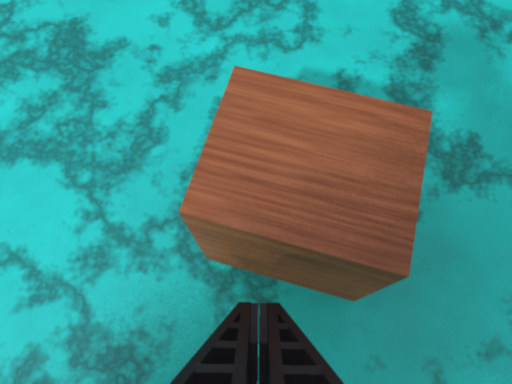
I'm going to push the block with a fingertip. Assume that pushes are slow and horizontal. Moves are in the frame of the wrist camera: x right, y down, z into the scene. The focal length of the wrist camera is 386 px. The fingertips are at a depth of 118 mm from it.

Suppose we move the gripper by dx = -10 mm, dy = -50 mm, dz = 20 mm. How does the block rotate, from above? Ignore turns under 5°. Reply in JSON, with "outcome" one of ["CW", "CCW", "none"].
{"outcome": "CW"}
